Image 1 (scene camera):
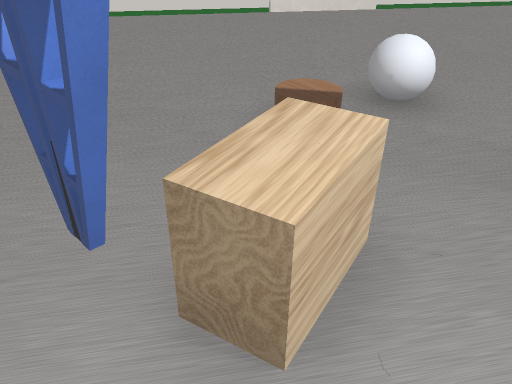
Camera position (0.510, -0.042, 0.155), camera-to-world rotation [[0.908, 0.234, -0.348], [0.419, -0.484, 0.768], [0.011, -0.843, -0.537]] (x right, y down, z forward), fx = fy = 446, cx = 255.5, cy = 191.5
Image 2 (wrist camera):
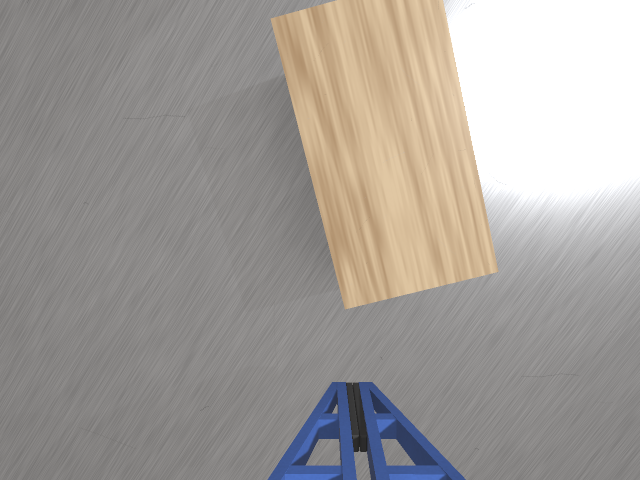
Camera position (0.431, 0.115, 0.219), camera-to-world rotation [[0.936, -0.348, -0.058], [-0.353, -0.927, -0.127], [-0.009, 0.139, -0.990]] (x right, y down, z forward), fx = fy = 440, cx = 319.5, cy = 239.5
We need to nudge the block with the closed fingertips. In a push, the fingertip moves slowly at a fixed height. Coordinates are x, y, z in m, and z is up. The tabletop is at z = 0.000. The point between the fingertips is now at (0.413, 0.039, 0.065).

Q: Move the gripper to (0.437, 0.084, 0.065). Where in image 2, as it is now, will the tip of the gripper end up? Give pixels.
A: (370, 253)

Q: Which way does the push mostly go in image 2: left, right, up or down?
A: up

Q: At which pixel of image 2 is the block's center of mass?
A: (375, 155)

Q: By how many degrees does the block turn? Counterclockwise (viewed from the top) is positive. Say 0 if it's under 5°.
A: 0
